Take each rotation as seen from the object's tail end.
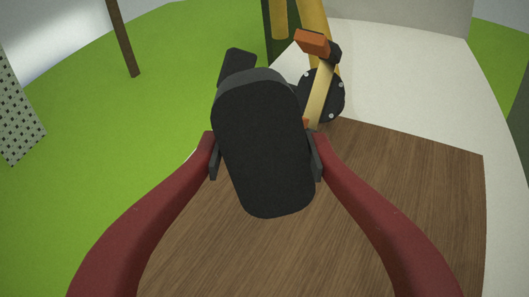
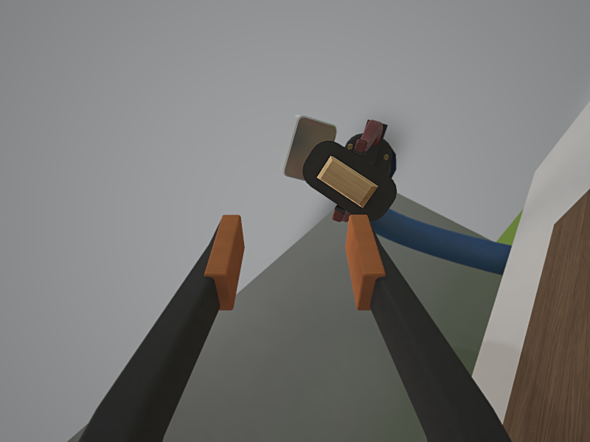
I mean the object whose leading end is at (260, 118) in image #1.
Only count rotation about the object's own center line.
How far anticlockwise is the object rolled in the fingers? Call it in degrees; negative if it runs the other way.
16
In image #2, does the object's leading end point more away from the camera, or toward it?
Toward
